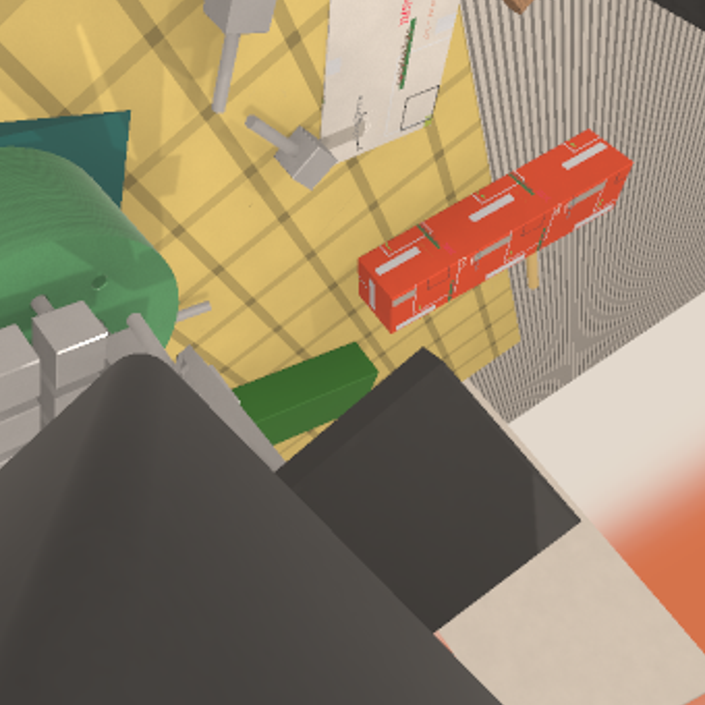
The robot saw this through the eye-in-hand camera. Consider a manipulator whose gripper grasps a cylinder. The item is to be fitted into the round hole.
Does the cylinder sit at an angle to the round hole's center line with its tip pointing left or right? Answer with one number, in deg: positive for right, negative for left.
+3.6

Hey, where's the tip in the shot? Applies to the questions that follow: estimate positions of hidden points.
(133, 319)

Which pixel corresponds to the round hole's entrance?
(100, 282)

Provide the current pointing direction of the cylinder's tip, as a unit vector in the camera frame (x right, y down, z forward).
[-0.50, -0.68, 0.53]

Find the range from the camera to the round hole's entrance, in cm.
21.3 cm

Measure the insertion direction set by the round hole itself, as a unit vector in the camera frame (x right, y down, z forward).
[-0.58, -0.68, 0.45]

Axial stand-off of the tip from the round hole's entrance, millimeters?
18.4 mm

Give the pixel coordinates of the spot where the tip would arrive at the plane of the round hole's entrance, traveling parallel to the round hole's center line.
(101, 279)

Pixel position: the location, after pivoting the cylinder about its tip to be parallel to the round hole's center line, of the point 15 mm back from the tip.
(161, 353)
